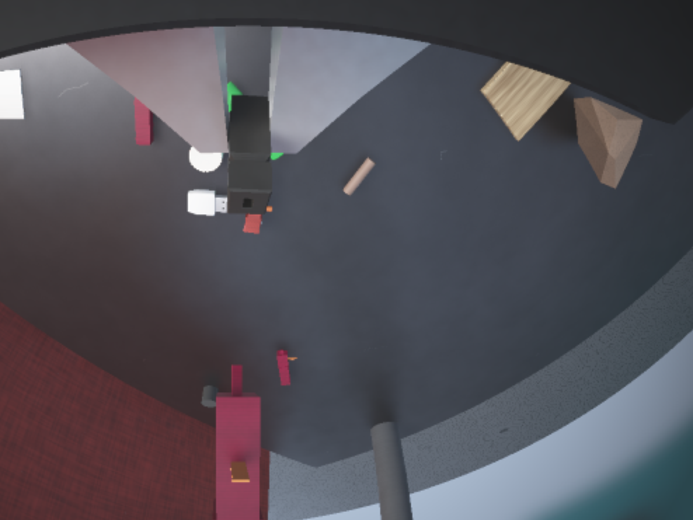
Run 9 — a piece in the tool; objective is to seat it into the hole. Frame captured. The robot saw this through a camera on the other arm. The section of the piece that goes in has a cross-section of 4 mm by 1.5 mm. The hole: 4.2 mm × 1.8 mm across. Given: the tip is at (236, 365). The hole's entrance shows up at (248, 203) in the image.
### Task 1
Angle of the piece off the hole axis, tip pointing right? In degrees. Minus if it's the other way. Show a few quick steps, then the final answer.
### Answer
Tip at (236, 365)
20 mm back along its center line: (236, 476)
If it were straight, that would be at (236, 476)
The difference has a component of 0.0 px left
At about 5.89 px/mm, that's 0.0 / 5.89 = 0.0 mm
Its tail end leans asin(0.0 / 20) = 0° that way
=> 0
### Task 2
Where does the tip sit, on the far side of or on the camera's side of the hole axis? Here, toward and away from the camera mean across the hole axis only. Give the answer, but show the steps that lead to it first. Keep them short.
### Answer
Tip at (236, 365), hole at (248, 203)
Gap along the axis ≈ 29.0 mm
Pushed straight in, it lands at (238, 208)
Its miss has a component of 5.0 px away from the camera
Scale that way ≈ 2.25 px/mm
Offset = 5.0 / 2.25 = 2.2 mm
=> Far side
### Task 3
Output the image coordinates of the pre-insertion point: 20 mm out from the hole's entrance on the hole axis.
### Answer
(247, 311)
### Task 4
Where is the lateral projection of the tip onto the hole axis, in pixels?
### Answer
(247, 365)
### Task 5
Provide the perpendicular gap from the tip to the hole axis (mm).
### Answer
2.8 mm
